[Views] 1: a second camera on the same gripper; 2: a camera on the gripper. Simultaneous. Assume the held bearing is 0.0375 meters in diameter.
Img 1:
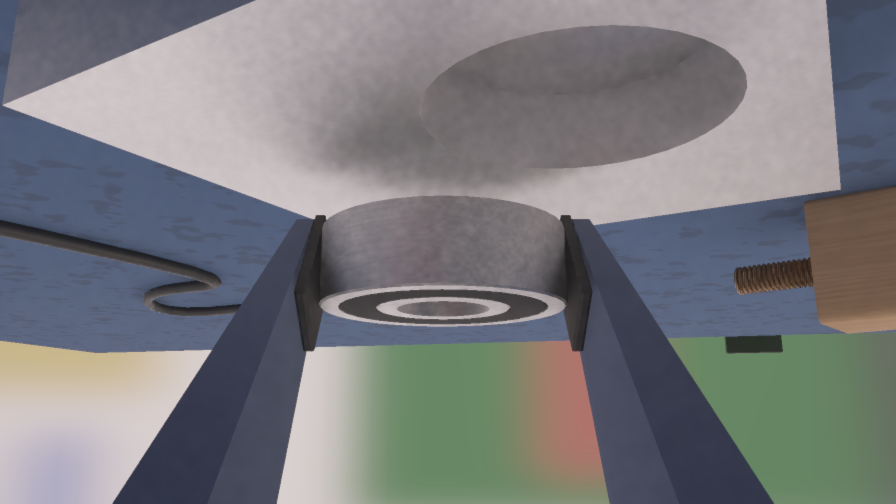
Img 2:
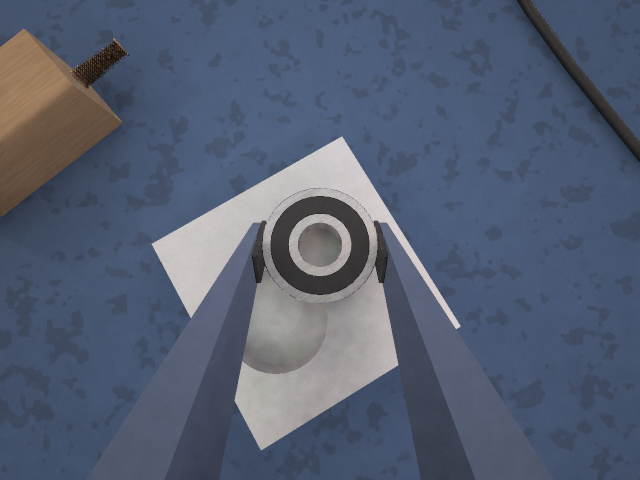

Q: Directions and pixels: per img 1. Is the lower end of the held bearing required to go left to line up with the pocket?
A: no

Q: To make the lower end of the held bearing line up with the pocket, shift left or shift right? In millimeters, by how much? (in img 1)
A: 18.6 mm right

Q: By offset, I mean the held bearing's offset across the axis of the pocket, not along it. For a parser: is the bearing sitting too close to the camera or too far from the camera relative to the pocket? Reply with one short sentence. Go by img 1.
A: It is too far from the camera.

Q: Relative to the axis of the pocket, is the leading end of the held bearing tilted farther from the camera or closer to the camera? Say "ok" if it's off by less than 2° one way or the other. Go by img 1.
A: ok

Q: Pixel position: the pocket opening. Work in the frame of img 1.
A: (576, 112)

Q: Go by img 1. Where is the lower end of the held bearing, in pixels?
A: (443, 234)

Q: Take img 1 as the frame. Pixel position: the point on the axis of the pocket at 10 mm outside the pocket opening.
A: (580, 190)

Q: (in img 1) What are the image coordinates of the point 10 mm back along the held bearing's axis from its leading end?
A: (443, 297)

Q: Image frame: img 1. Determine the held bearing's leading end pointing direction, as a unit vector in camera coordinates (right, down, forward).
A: [0.00, -0.97, 0.24]

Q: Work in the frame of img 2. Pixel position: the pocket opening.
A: (276, 320)

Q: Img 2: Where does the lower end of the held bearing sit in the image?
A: (320, 247)

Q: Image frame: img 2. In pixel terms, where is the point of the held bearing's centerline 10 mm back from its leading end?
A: (319, 245)

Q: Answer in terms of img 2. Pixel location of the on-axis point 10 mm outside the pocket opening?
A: (272, 324)

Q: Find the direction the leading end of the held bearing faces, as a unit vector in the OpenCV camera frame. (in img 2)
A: [0.00, 0.10, 0.99]

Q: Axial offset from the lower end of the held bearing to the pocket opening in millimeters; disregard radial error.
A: 8.1 mm

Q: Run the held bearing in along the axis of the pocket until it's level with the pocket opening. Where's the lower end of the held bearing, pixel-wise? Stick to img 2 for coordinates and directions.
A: (320, 249)

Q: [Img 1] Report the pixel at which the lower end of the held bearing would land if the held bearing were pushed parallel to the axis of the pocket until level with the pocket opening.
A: (443, 185)
